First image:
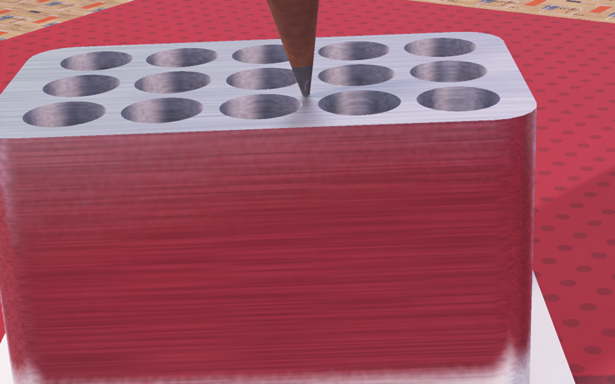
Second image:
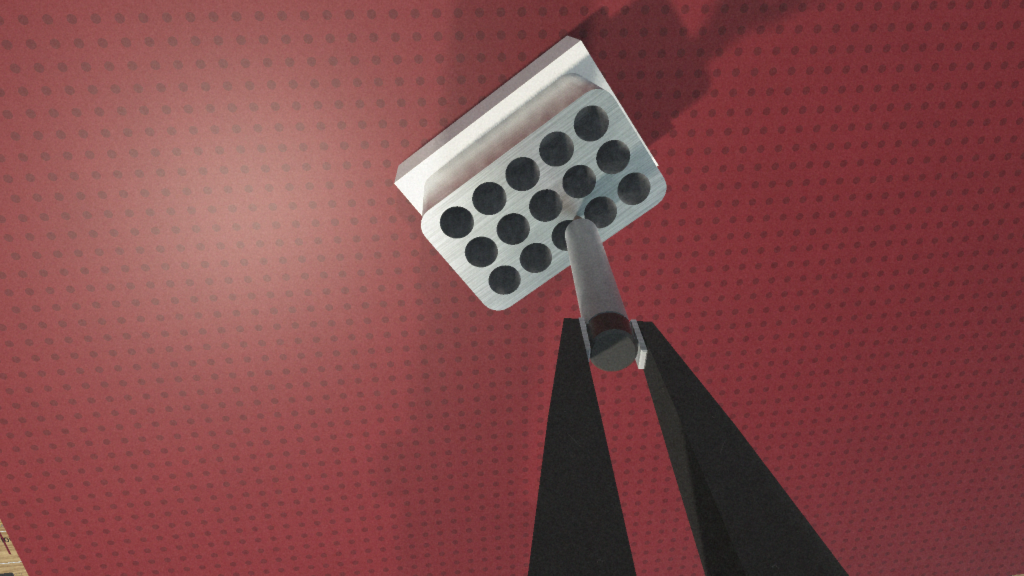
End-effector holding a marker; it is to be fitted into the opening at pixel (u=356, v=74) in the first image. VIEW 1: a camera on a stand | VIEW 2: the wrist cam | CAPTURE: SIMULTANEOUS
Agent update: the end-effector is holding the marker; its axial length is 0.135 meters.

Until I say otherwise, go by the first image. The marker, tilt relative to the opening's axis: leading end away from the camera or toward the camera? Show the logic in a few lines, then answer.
If it were straight, the marker would be seen about 73° from end-on
It's seen about 77° from end-on
Its back end leans 77 - 73 = 4° away from the camera, so its leading end points toward the camera
Answer: Toward
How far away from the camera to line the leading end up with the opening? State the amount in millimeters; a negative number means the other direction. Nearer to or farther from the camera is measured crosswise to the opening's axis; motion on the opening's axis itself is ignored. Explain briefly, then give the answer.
The first image: leading end at (306, 94), opening at (356, 74)
The second image: leading end at (576, 216), opening at (579, 181)
Let g be the gap along the axis, d the offset away from the first image's camera, and s the offset to the right in the first image
s ≈ -11.2 mm
In the first image it looks -3.9 mm out along the axis: 0.96 g + 0.28 d + 0.01 s = -3.9
In the second image it looks 13.5 mm out along the axis: 0.34 g - 0.94 d + 0.02 s = 13.5
Solving: g = 0.3 mm, d = -14.5 mm
Answer: 14.5
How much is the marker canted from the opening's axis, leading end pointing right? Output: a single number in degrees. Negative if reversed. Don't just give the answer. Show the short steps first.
Leading end at (306, 94)
10 mm back along its center line: (300, 49)
If it were straight, that would be at (304, 49)
The difference has a component of 4.1 px left
At about 4.72 px/mm, that's 4.1 / 4.72 = 0.9 mm
Its back end leans asin(0.9 / 10) = 5° that way, so its leading end points right
Answer: 5
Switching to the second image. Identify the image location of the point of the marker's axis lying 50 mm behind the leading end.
(586, 252)
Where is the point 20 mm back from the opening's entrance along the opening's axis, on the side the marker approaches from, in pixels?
(587, 193)
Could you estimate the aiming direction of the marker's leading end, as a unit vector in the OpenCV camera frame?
[0.00, -0.42, 0.91]
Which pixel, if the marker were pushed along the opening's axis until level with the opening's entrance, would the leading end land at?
(576, 216)
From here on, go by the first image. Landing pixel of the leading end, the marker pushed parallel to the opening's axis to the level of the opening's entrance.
(306, 95)
